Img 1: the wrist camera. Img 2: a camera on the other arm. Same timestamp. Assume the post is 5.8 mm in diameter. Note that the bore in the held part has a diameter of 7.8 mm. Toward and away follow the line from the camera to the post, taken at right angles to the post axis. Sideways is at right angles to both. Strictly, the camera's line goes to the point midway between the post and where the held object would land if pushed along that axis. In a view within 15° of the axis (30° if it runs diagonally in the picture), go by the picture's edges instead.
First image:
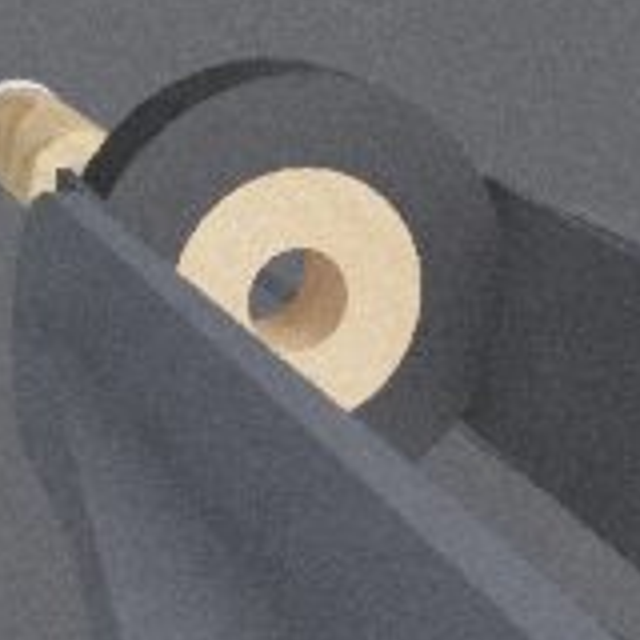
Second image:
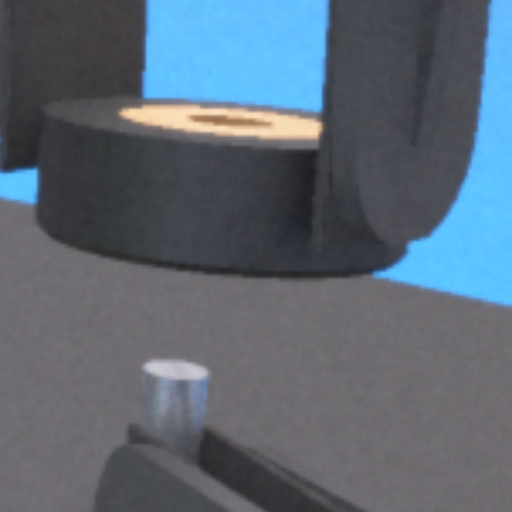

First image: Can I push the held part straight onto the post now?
Not yet. Move the held part 4.2 mm down in the image. Then guide it straight on.
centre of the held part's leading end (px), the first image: (258,270)
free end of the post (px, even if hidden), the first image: (208,289)
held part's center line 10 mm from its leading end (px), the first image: (296,298)
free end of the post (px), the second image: (176,369)
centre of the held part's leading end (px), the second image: (221,240)
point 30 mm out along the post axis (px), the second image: (206,25)
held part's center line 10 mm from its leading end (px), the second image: (229,126)
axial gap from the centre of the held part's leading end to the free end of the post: 11.1 mm
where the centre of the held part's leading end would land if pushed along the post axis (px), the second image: (208,363)
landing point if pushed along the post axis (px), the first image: (216,239)
